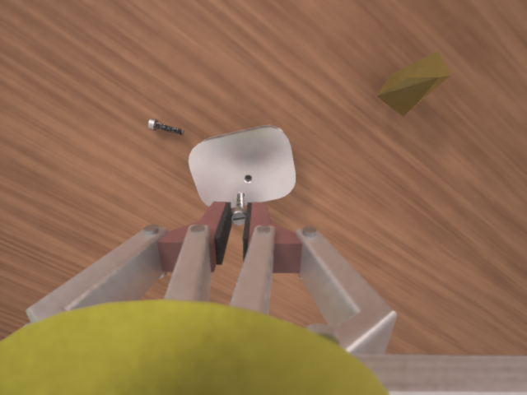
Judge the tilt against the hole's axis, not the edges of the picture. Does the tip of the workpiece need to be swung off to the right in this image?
Yes.
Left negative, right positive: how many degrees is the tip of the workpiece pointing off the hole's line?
-4°
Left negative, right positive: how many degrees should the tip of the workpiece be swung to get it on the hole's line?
4°
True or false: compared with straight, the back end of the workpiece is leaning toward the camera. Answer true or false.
false
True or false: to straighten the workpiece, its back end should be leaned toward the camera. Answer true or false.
true
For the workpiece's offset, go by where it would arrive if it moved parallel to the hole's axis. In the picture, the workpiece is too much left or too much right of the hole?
Too much left
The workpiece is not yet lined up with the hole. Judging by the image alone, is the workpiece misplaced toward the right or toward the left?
Toward the left
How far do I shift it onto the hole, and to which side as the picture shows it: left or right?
2 mm to the right
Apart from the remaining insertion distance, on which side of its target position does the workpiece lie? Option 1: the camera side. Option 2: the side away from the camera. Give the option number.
1
